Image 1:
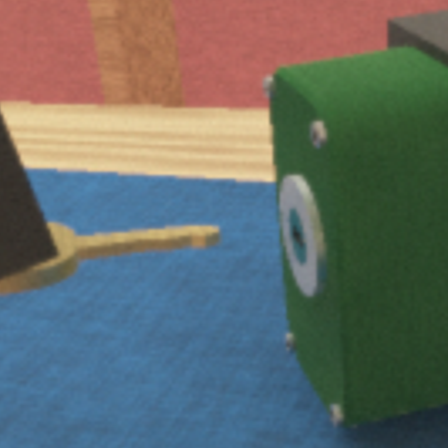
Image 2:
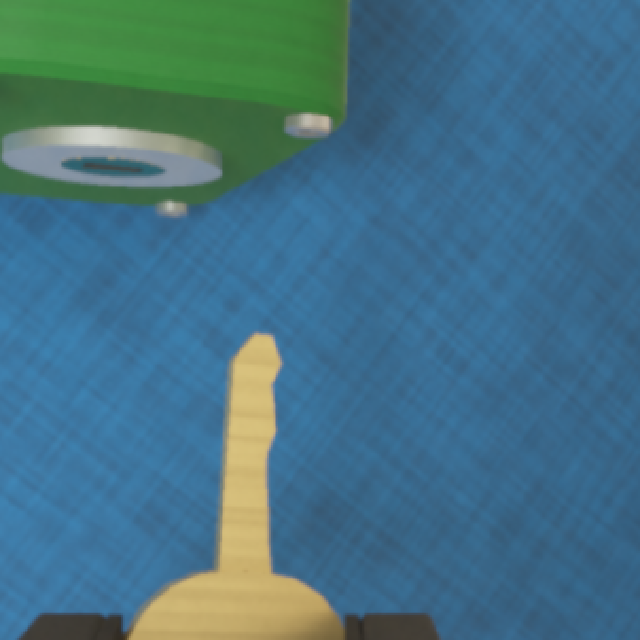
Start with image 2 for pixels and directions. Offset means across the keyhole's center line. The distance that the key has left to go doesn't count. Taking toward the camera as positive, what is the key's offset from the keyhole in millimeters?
6.9 mm
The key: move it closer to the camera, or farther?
Farther
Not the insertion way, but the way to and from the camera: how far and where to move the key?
6.9 mm farther from the camera
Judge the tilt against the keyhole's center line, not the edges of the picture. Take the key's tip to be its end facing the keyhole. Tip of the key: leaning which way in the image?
Right
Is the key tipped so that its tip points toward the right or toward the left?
Its tip points toward the right.
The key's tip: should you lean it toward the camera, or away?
toward
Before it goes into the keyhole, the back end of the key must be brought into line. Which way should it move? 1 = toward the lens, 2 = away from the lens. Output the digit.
2
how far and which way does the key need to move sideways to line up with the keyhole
17.5 mm left
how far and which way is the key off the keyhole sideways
17.5 mm right
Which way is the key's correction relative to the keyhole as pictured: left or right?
Left
